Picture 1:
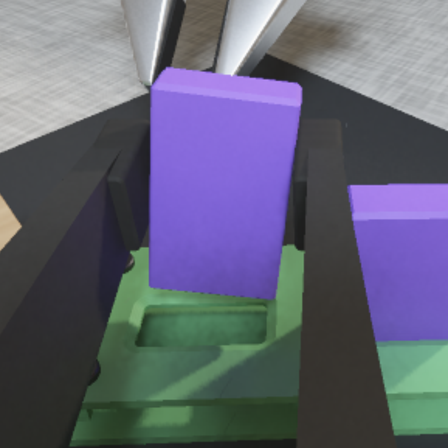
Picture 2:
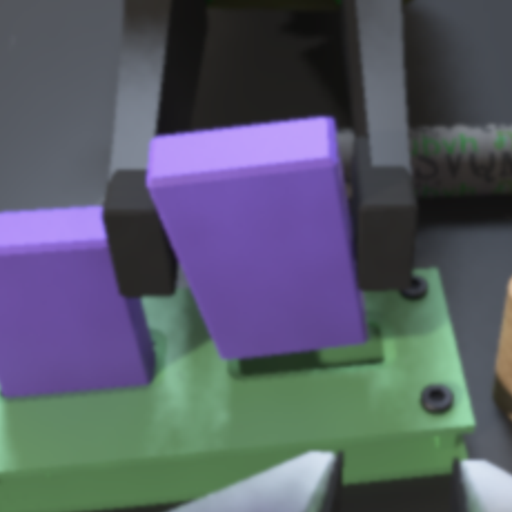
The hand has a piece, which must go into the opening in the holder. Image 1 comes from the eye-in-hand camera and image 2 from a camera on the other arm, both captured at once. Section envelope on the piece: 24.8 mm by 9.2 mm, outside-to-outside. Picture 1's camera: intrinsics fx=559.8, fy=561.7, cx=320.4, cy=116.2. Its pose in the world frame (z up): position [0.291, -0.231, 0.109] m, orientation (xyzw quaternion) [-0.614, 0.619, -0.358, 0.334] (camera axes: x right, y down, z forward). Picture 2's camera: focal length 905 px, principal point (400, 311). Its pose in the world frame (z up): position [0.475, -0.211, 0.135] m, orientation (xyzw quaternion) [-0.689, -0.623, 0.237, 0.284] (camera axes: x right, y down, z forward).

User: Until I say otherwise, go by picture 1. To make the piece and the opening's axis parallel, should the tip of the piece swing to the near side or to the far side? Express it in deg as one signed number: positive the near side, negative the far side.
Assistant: -5
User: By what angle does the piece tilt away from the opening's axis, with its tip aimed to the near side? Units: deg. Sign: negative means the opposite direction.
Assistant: 5
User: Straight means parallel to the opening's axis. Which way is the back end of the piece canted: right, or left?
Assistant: It's canted right.
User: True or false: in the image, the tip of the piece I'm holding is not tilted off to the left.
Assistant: False
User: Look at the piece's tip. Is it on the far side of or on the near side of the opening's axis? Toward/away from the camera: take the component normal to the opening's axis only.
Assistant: far side
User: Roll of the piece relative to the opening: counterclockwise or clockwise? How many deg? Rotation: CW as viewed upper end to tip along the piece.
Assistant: 3 degrees clockwise
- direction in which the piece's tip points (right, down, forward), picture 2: [0.07, 0.58, 0.81]
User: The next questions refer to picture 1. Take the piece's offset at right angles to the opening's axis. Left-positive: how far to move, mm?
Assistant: 3.4 mm
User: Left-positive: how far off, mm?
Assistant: -3.4 mm
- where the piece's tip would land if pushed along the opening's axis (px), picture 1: (218, 306)
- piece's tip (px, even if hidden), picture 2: (294, 332)
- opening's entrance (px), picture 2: (310, 344)
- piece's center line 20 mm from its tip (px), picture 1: (221, 197)
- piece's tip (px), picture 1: (215, 281)
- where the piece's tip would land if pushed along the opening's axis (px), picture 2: (296, 360)
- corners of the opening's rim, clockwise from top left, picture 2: (237, 329), (379, 317), (386, 359), (238, 373)
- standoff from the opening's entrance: 7.4 mm
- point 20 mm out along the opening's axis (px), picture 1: (194, 248)
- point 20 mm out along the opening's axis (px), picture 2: (305, 262)
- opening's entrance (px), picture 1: (203, 320)
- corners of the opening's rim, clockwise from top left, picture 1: (144, 301), (267, 298), (265, 340), (132, 343)
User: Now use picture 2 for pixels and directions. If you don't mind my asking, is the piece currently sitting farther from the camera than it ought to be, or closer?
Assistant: closer
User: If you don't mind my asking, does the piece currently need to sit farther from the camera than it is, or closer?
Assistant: farther
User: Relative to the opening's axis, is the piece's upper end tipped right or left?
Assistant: left
